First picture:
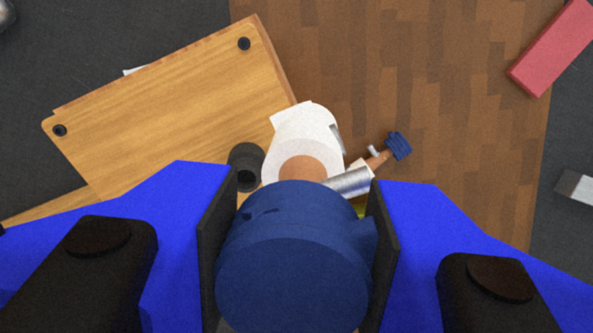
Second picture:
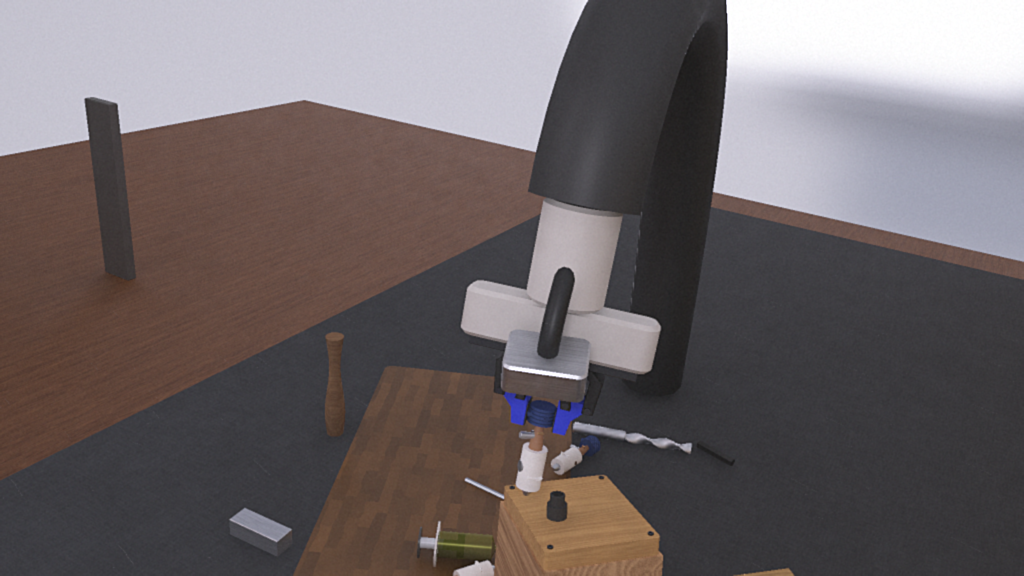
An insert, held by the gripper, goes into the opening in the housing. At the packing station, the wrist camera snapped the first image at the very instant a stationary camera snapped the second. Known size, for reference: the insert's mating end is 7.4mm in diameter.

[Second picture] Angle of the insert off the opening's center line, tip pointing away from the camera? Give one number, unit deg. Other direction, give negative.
1
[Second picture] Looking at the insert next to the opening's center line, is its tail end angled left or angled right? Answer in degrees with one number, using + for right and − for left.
9
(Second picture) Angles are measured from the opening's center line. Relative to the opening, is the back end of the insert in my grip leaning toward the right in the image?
Yes
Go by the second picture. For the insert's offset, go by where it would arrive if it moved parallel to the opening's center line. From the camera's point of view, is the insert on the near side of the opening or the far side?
The near side.
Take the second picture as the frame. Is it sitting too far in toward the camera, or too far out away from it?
Too far in toward the camera
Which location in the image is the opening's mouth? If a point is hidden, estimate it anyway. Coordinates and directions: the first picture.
(245, 179)
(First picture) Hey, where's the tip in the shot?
(308, 125)
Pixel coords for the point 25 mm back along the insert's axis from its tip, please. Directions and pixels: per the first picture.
(305, 156)
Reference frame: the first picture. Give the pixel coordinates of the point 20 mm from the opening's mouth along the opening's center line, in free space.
(241, 210)
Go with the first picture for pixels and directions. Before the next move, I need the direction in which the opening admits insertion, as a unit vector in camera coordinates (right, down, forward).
[-0.09, -0.42, 0.90]
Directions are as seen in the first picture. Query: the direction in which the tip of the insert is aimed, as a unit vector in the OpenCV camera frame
[0.06, -0.41, 0.91]
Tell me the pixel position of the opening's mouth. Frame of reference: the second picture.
(557, 493)
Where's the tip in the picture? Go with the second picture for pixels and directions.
(526, 494)
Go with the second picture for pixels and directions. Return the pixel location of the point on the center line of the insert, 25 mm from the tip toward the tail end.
(532, 462)
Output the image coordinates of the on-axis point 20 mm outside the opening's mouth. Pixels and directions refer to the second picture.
(558, 468)
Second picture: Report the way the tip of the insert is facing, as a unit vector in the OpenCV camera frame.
[-0.17, 0.95, 0.25]
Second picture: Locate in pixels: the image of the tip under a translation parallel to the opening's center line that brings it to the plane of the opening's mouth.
(525, 506)
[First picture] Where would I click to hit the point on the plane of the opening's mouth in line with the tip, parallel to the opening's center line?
(304, 116)
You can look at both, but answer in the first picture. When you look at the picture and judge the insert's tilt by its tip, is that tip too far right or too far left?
The tip is too far right.
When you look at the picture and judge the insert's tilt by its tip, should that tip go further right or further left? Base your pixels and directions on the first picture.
The tip should go further left.
